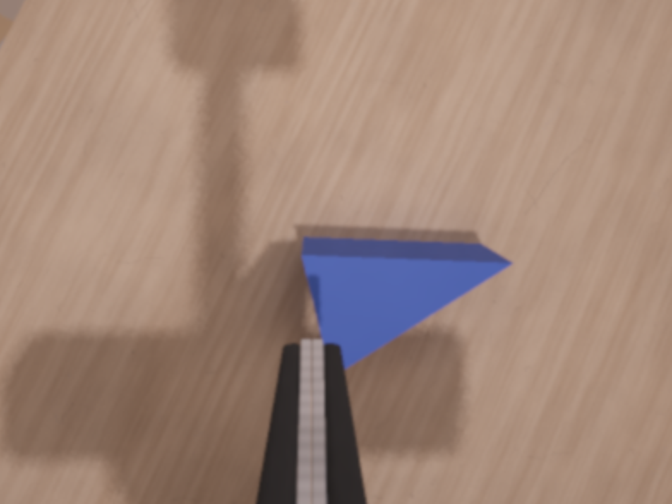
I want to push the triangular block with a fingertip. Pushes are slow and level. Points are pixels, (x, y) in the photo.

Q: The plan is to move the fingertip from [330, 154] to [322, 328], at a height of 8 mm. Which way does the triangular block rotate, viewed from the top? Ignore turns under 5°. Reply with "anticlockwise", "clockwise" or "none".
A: anticlockwise
